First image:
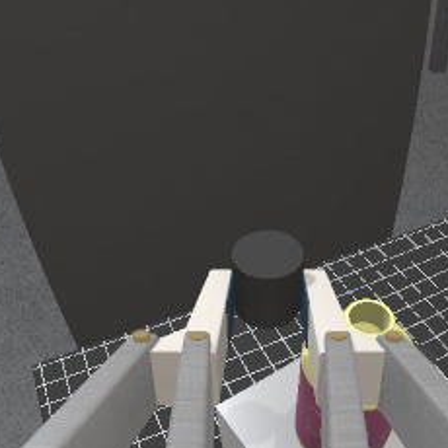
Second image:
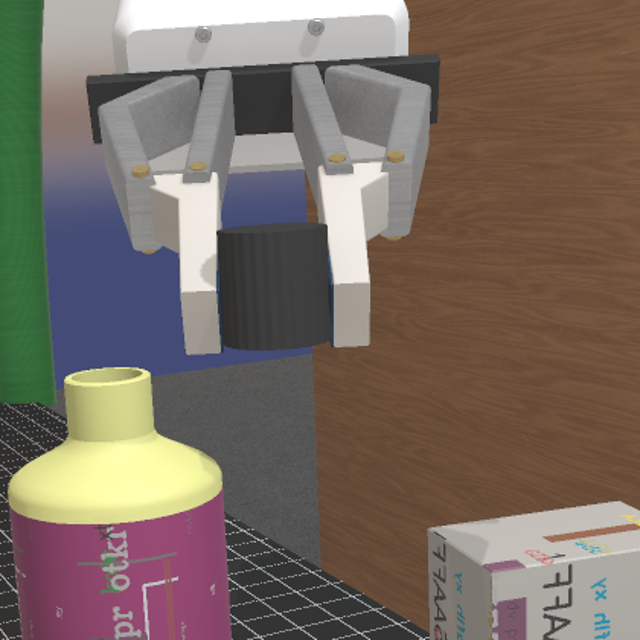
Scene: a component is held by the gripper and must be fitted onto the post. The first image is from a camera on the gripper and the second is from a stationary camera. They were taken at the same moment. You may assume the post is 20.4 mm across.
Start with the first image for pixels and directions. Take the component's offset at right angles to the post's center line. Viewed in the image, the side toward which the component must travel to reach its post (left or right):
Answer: Right
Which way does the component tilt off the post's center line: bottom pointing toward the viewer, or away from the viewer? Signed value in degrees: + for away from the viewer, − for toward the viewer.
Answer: 0
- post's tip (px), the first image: (369, 317)
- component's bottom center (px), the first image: (267, 304)
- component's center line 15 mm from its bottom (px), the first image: (267, 275)
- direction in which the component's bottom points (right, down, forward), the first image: [0.02, 0.71, 0.70]
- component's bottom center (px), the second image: (277, 340)
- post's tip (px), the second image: (107, 375)
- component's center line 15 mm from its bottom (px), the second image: (273, 275)
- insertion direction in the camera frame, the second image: [0.06, 0.97, 0.22]
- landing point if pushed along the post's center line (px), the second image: (278, 368)
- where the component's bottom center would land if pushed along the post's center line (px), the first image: (267, 315)
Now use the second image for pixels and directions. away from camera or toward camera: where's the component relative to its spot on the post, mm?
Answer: toward camera, 4.2 mm
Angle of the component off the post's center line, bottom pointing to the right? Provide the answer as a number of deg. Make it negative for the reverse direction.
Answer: 0
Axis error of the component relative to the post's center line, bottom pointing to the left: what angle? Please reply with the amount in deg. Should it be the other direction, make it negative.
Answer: 0
